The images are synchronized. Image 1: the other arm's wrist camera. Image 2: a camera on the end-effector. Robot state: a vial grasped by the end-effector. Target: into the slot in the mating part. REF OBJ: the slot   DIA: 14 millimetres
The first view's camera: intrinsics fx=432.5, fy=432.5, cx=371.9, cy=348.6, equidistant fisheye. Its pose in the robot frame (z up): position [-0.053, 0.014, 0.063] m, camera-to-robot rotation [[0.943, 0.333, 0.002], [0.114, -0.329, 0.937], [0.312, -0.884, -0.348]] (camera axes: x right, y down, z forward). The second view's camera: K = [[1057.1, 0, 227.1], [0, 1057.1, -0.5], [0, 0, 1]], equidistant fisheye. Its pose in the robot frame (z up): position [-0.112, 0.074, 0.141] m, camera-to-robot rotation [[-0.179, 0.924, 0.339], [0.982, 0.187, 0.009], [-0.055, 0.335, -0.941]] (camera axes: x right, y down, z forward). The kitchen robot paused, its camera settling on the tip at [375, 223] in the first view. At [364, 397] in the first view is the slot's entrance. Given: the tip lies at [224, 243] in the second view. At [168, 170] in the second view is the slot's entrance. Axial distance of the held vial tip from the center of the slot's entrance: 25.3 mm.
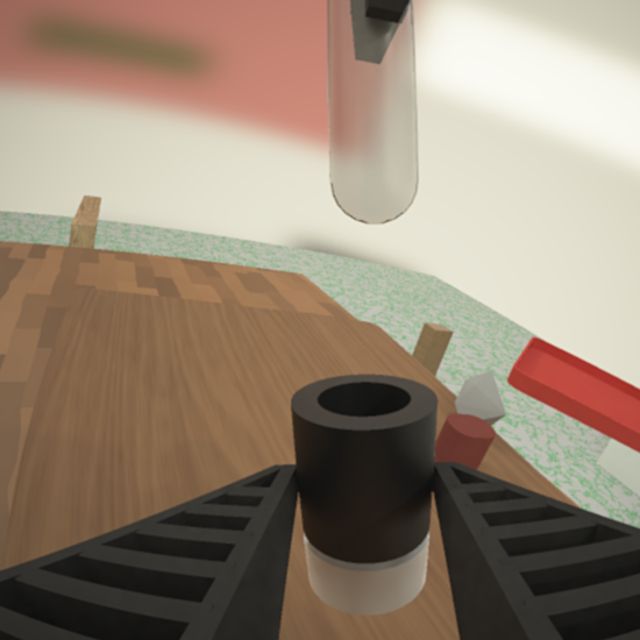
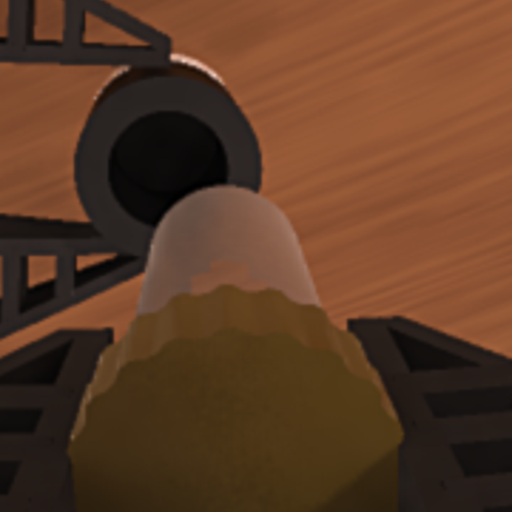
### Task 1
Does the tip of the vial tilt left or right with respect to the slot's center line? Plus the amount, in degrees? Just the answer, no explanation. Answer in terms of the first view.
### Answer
0.8° right
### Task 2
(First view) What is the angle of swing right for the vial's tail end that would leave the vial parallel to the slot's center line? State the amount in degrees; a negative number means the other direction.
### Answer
0.8
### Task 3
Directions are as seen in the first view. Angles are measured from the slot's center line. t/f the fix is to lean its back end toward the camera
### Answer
false
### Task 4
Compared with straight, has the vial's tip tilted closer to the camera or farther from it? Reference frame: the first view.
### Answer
Farther from the camera.
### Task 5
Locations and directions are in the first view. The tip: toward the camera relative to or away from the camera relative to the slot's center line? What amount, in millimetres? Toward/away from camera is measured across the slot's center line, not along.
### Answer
5 mm away
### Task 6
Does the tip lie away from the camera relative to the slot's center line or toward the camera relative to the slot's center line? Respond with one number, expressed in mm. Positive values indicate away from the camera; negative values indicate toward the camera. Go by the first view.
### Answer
5
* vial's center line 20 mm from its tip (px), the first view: [372, 92]
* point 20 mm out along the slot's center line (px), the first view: [362, 261]
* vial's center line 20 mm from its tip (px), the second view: [227, 306]
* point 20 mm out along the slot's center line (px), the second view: [172, 208]
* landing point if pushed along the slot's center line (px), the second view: [208, 188]
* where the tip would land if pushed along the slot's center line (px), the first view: [376, 386]
